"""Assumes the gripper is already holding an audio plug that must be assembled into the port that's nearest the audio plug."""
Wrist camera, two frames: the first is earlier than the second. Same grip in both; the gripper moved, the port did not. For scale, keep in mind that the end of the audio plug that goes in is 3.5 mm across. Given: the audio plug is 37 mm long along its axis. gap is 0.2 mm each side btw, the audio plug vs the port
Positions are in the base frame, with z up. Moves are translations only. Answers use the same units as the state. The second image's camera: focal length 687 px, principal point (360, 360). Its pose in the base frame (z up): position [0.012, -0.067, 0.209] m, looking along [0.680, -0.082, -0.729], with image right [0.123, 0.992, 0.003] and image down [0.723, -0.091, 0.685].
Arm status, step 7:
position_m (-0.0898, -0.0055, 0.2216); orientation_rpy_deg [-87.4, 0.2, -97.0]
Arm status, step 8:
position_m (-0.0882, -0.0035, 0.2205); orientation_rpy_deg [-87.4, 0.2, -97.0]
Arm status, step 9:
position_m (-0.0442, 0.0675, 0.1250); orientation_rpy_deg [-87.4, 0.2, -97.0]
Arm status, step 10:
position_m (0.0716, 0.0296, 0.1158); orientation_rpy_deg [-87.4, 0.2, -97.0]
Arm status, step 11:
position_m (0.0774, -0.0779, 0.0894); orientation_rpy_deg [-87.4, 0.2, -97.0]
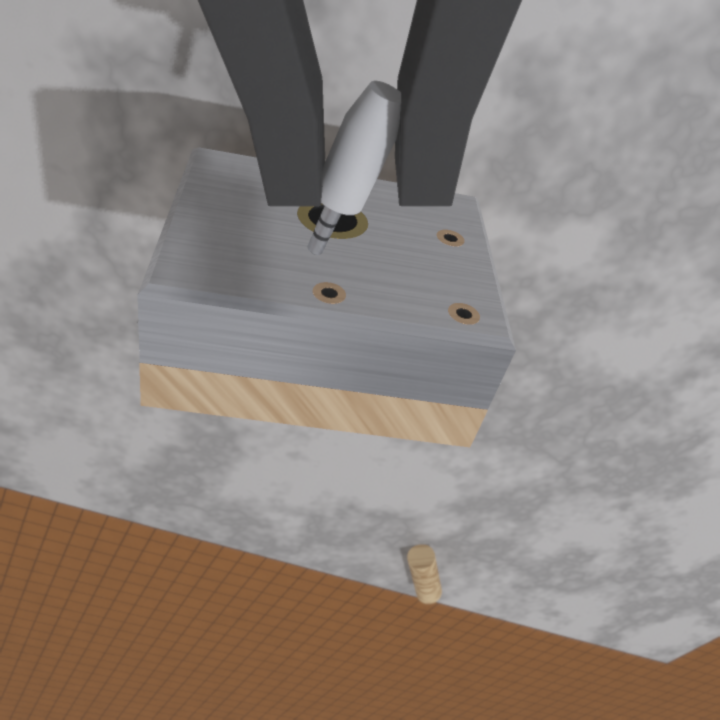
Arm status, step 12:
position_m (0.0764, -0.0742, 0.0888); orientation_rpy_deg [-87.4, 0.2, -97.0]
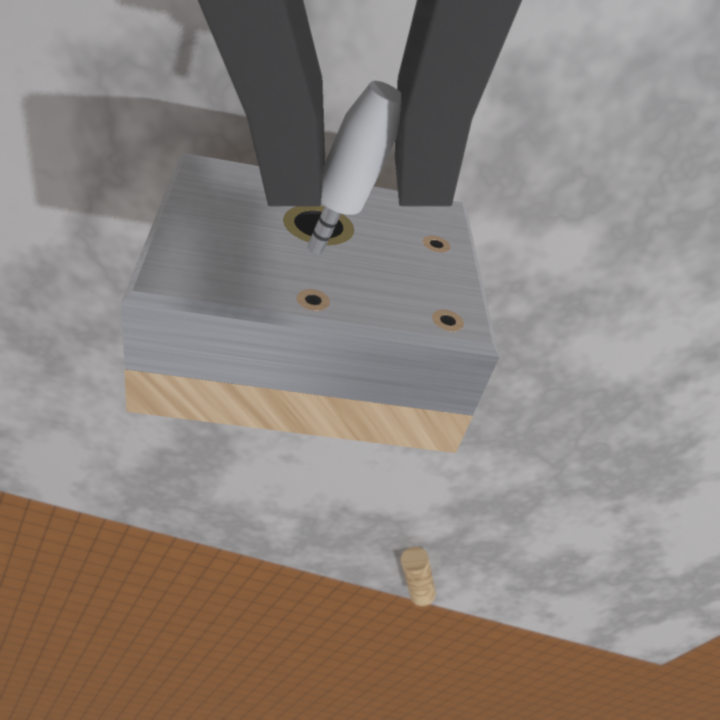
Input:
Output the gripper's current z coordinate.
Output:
0.0888 m
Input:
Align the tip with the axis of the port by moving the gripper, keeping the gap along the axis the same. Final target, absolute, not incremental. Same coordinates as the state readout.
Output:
(0.0769, -0.0727, 0.0903)
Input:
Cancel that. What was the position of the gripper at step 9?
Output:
(-0.0442, 0.0675, 0.1250)
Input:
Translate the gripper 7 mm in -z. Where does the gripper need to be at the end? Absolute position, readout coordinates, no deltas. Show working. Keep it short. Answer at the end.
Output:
Now at (0.0764, -0.0742, 0.0888)
Move by (0.0000, 0.0000, -0.0070)
x: 0.0764 + 0.0000 = 0.0764
y: -0.0742 + 0.0000 = -0.0742
z: 0.0888 - 0.0070 = 0.0818
Final answer: (0.0764, -0.0742, 0.0818)
